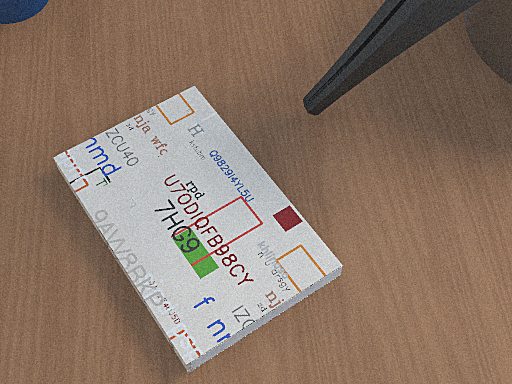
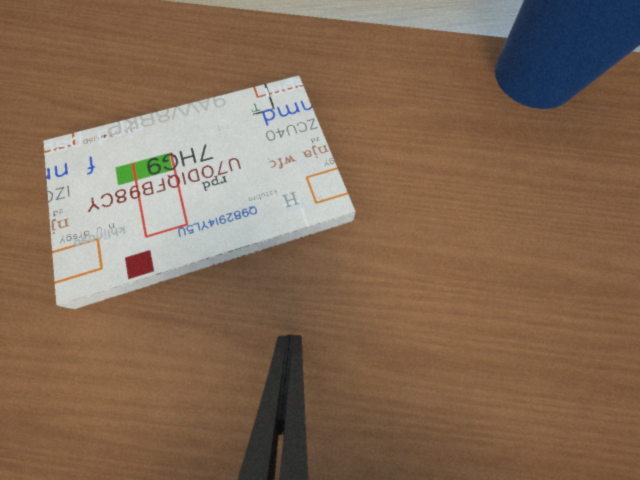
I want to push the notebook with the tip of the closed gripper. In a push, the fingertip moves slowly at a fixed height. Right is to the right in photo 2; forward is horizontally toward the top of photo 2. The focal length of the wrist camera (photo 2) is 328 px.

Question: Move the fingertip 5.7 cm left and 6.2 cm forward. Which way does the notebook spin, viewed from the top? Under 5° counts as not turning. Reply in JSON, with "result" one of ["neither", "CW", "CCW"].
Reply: {"result": "CW"}
